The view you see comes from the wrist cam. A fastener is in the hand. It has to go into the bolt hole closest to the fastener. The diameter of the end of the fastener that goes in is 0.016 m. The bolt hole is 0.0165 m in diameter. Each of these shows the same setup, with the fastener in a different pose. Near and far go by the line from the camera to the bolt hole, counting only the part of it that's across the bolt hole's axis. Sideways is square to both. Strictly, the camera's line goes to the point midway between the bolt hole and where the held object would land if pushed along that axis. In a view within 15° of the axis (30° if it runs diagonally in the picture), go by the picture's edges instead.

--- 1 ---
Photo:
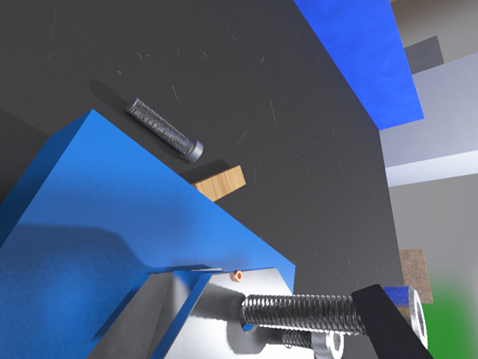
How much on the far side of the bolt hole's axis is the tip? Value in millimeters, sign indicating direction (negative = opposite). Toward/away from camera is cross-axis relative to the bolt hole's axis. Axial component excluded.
-4
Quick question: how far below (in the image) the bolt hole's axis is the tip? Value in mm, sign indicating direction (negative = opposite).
-3
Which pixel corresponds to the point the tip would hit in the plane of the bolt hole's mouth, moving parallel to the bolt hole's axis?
(246, 308)
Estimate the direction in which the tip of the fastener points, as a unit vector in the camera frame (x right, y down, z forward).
[-0.80, 0.20, 0.56]

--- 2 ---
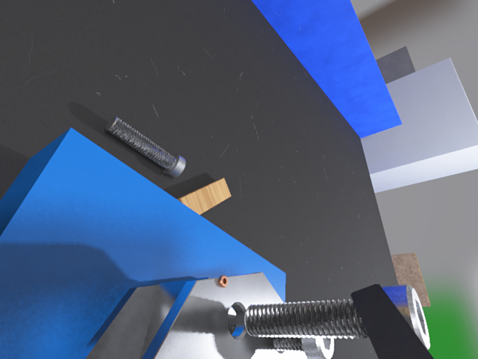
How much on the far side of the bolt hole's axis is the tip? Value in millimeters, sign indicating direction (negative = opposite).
0
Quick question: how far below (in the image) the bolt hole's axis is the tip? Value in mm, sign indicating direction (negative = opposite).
0
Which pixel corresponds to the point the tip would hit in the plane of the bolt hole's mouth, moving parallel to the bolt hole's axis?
(238, 320)
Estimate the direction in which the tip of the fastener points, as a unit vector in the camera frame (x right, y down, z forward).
[-0.80, 0.27, 0.53]

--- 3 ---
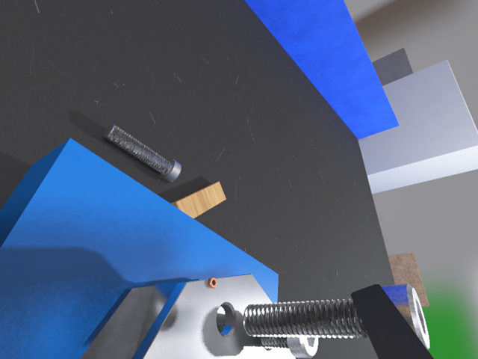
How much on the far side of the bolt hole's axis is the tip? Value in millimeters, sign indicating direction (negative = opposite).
-7
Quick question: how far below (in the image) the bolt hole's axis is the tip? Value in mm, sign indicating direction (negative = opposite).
1
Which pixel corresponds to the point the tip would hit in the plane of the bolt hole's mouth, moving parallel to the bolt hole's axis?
(219, 320)
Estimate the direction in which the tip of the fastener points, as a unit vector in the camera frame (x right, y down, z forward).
[-0.81, 0.27, 0.52]

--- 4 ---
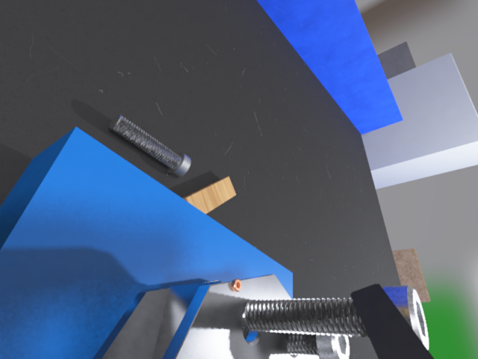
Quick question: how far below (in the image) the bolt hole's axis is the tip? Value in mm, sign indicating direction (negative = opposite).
-5
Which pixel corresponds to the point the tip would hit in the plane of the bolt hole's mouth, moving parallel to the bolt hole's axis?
(251, 314)
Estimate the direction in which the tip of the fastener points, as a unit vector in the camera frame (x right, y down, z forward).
[-0.80, 0.24, 0.56]

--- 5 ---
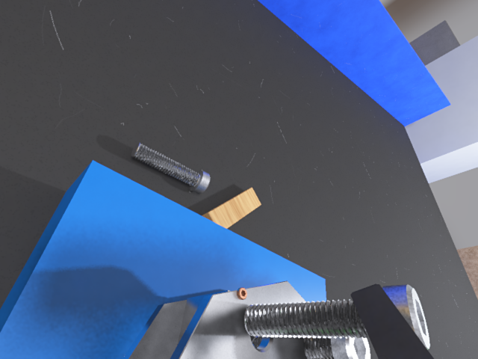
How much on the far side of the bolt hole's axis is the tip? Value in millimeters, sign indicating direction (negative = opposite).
-9
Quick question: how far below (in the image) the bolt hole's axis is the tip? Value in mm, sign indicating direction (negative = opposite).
-6
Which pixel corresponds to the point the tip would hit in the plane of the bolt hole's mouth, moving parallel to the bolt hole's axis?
(250, 320)
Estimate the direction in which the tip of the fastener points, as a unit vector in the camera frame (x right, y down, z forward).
[-0.80, 0.27, 0.53]

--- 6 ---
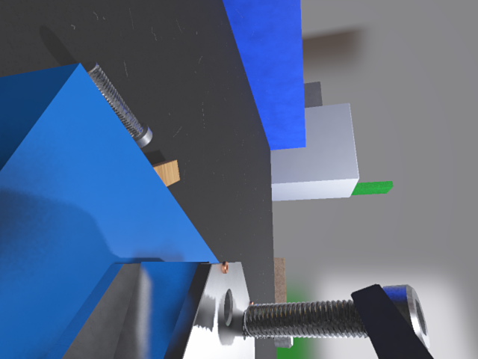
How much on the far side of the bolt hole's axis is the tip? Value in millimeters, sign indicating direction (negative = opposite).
-1
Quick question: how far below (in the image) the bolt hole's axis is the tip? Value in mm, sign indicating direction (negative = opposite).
6
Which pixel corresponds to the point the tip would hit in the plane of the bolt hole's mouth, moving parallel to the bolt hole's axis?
(227, 319)
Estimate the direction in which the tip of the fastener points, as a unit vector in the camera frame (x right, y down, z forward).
[-0.80, 0.27, 0.53]

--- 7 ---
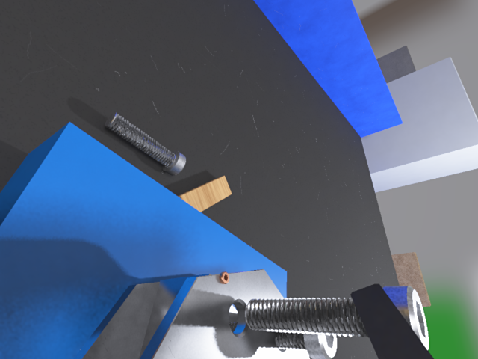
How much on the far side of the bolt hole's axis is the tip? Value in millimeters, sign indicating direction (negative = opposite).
4
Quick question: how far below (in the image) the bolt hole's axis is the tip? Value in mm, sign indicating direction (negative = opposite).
-2
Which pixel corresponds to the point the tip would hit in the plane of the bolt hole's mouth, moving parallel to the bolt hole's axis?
(243, 314)
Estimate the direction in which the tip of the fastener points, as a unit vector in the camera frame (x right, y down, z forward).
[-0.79, 0.24, 0.57]

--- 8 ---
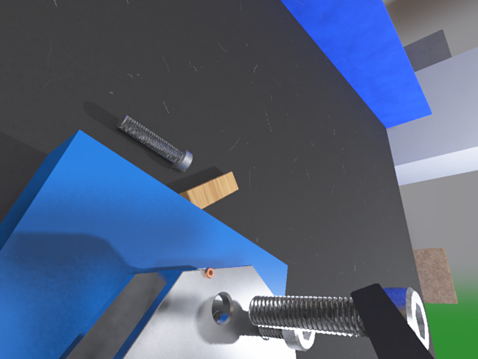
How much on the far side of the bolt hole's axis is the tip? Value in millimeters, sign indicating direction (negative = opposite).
0
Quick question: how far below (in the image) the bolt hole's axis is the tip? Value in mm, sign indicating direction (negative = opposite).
0
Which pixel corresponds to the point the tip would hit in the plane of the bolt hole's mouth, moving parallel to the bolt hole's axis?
(223, 308)
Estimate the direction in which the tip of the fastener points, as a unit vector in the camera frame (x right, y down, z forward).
[-0.75, 0.23, 0.62]
